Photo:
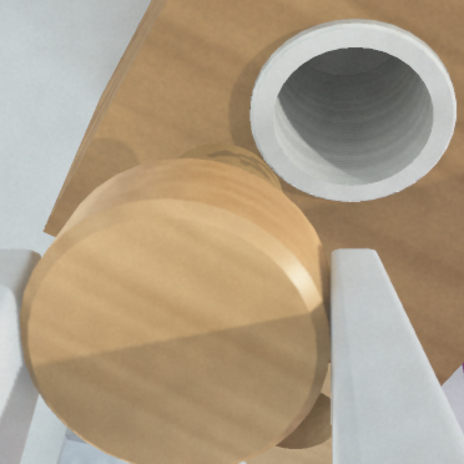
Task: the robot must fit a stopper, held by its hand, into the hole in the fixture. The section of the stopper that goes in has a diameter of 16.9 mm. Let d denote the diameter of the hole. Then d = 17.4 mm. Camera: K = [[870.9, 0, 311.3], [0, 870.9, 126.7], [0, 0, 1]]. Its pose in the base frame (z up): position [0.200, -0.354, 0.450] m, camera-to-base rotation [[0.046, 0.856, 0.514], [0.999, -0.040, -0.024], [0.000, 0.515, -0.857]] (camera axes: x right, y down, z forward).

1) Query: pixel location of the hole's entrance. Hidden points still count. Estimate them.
[353, 119]
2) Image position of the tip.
[221, 203]
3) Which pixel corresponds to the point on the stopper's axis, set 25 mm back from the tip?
[178, 329]
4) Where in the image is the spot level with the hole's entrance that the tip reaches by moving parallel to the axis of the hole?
[226, 167]
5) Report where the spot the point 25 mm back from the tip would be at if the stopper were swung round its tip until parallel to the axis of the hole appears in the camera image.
[193, 385]
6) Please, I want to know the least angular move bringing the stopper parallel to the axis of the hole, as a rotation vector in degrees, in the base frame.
[-1, 13, 0]
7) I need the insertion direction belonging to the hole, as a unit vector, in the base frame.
[0.00, 0.00, -1.00]
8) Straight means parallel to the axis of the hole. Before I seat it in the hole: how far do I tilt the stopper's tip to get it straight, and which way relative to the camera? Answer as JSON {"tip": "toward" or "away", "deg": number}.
{"tip": "toward", "deg": 13}
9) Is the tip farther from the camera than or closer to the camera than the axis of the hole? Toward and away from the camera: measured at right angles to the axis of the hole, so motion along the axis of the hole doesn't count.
Farther
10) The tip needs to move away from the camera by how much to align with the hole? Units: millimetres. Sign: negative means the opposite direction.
-6.9
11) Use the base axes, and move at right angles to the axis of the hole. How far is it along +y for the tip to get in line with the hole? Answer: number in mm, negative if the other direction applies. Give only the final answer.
14.3
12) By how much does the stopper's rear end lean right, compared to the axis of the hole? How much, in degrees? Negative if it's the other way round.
-2
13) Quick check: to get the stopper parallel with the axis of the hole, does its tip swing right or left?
Left
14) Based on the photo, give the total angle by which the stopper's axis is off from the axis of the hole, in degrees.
13°
